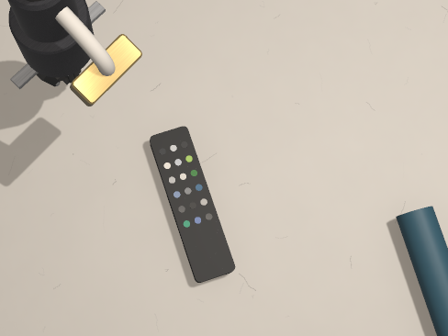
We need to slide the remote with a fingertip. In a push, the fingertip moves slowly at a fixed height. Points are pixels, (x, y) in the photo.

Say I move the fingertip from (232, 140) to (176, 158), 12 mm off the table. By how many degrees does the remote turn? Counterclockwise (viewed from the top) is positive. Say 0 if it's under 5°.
20
